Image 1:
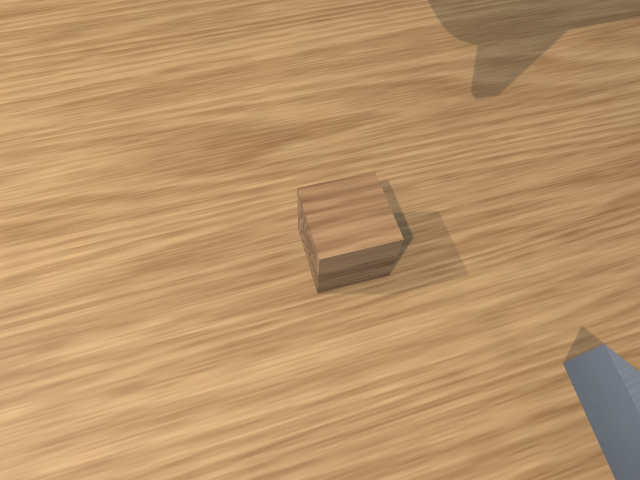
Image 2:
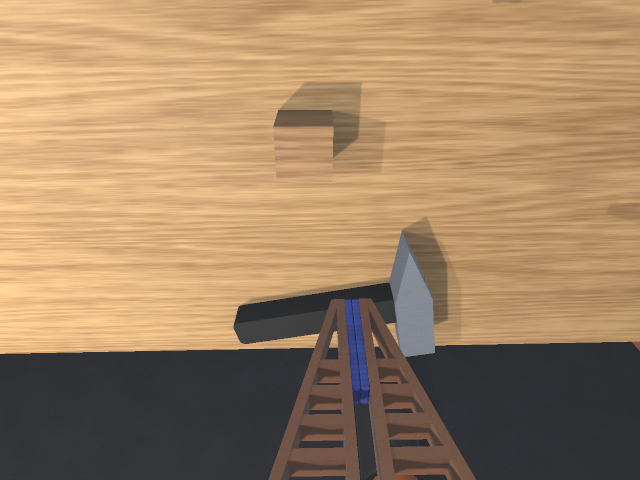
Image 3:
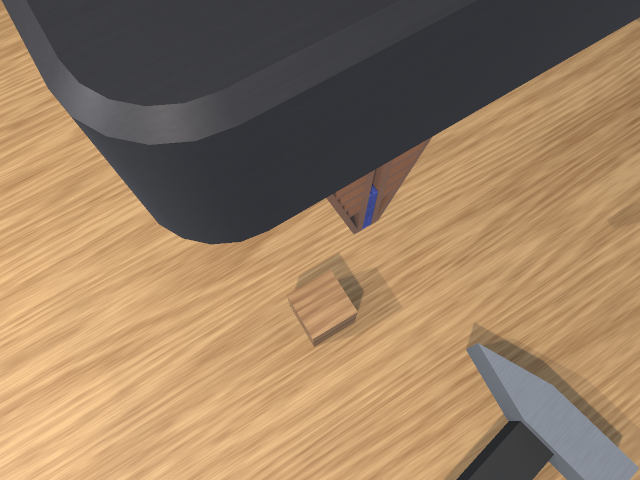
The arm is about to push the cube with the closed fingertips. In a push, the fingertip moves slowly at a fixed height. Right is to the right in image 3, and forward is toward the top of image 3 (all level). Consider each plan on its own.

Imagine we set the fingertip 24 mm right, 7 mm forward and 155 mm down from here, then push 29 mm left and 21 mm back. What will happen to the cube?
It slides, and turns clockwise by about 30° (seen from above).

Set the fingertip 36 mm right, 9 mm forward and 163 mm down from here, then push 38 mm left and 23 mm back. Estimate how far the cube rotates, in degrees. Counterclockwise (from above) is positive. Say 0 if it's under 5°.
-33

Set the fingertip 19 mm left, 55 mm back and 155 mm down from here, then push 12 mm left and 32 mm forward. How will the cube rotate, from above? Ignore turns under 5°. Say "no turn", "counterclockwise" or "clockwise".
clockwise
